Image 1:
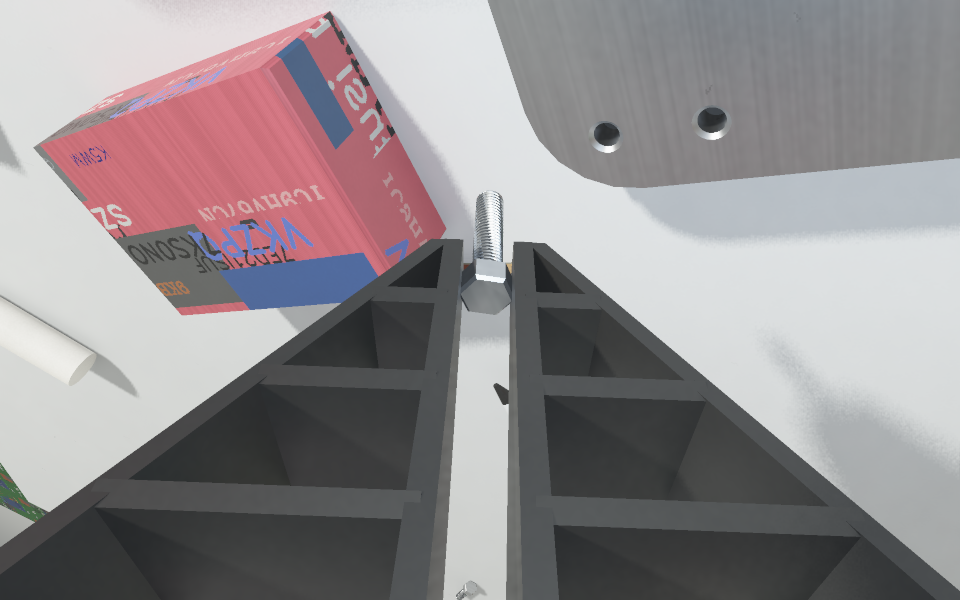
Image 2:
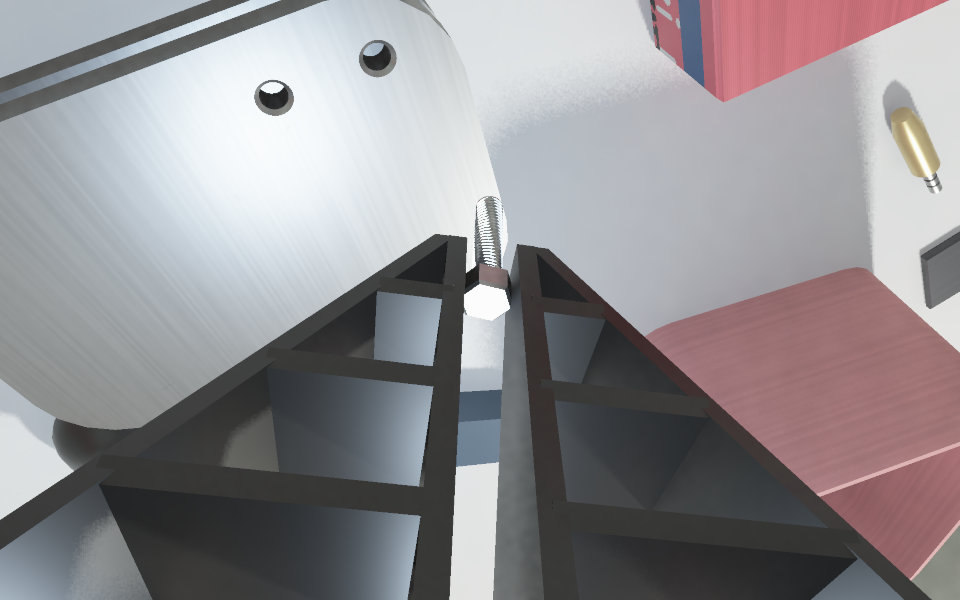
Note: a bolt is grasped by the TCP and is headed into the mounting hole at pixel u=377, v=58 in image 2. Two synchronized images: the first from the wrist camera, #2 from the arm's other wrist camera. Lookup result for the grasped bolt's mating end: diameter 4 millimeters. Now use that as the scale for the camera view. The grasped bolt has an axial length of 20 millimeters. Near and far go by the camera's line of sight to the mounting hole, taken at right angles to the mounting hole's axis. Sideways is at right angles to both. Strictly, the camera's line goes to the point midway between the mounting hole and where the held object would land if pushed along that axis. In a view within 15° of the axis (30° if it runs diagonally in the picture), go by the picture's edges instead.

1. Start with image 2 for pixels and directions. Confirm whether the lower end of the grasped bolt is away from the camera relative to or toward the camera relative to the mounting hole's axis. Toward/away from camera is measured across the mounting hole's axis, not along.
away
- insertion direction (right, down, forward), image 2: [-0.30, -0.66, 0.69]
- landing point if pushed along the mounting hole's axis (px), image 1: x=556, y=88
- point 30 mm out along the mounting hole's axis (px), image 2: x=419, y=148
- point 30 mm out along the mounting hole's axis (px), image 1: x=559, y=239
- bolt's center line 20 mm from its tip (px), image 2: x=485, y=302

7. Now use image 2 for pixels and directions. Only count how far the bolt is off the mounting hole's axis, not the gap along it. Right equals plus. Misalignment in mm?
5.0 mm

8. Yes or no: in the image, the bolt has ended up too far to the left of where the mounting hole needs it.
No
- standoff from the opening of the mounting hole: 34.0 mm
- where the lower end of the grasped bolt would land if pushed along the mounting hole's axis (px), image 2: x=431, y=100
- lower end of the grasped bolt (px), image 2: x=489, y=206
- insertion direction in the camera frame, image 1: [0.35, -0.68, 0.64]
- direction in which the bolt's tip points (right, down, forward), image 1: [0.03, -0.69, 0.72]
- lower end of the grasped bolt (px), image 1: x=489, y=201
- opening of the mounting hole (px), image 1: x=605, y=136

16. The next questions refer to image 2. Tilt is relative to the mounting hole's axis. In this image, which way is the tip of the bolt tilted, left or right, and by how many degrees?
Right, 18 degrees

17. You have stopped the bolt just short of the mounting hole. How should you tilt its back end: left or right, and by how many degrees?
Right, 18°
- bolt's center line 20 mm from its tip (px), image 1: x=486, y=296

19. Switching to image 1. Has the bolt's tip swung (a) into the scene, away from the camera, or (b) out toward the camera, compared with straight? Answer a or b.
a

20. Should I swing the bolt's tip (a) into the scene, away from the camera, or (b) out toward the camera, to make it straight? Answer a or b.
b
